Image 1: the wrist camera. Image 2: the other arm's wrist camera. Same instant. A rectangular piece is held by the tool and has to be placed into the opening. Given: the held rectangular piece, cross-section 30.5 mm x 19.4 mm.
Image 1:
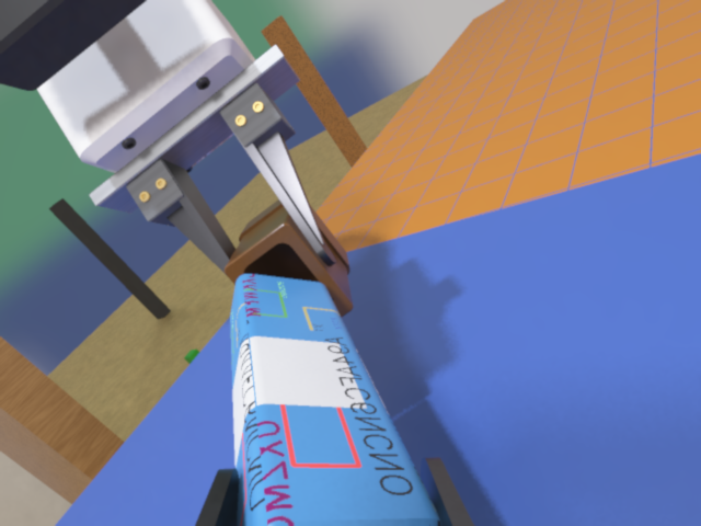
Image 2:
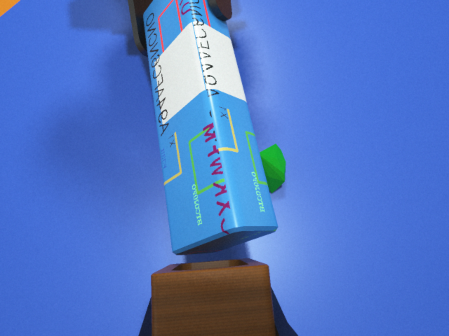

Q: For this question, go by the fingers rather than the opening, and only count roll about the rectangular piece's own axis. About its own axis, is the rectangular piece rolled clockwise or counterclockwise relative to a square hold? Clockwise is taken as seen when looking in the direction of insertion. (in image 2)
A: Clockwise

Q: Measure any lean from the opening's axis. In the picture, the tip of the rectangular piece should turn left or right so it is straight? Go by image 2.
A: left

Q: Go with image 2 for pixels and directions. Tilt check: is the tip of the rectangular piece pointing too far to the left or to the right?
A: right

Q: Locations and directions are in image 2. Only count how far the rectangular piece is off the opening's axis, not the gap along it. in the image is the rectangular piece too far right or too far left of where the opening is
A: too far right

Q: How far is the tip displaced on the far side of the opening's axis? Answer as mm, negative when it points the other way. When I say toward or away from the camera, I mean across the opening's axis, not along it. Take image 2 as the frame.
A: 0.5

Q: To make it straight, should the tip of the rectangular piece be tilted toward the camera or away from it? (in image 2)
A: The tip should be tilted 9° away from the camera.

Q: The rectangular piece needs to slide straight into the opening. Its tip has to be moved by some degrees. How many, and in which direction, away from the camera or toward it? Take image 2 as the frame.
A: 9 degrees, away from the camera.

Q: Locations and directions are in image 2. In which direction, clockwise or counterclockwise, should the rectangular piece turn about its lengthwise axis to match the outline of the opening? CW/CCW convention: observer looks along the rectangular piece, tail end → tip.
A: Clockwise

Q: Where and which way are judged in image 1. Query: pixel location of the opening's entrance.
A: [289, 289]

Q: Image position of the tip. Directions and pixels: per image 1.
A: [279, 303]

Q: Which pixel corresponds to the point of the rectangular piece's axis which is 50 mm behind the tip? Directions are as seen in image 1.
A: [300, 389]

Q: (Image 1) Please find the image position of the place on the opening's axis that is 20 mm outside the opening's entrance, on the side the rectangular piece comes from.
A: [286, 312]

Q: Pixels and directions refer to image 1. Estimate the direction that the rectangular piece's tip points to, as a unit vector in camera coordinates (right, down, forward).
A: [-0.24, -0.34, 0.91]

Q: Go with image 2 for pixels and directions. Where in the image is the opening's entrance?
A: [210, 264]

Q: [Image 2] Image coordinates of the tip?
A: [224, 243]

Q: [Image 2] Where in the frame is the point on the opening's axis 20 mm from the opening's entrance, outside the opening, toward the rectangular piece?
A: [206, 196]

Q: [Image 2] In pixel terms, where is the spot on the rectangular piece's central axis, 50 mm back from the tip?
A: [198, 102]

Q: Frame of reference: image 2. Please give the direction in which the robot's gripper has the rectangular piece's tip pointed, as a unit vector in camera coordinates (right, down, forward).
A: [0.19, 0.91, -0.37]

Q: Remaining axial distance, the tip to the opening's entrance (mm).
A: 5.6 mm

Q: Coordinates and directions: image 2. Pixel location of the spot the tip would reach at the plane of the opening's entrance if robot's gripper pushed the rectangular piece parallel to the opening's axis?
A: [225, 263]

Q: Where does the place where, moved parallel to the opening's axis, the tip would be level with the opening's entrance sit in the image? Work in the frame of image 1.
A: [280, 297]

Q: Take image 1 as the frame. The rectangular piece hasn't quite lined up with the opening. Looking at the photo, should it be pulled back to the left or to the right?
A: It should be pulled back to the right.

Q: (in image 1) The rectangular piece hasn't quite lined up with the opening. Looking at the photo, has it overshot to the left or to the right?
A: It has overshot to the left.
